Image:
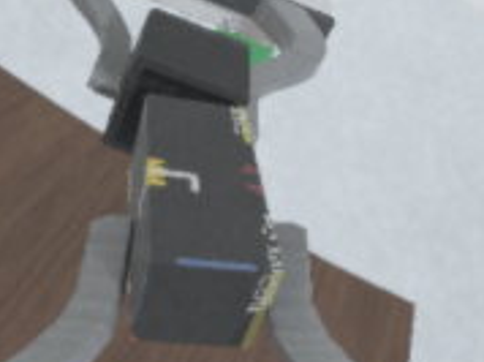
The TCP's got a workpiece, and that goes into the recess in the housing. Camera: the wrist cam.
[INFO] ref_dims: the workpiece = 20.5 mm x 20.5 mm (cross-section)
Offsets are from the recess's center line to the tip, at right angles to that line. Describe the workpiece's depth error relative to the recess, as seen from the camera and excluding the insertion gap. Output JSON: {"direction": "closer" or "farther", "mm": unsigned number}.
{"direction": "closer", "mm": 2}

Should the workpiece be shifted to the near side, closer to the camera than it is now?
No

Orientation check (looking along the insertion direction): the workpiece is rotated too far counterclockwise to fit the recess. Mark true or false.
True

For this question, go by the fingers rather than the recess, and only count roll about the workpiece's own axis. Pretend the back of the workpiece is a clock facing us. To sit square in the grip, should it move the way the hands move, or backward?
It should move backward, 14°.

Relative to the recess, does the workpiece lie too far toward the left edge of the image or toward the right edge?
It lies too far toward the right edge.

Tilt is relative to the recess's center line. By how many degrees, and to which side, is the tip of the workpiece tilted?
8° to the left

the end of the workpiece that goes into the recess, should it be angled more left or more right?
right
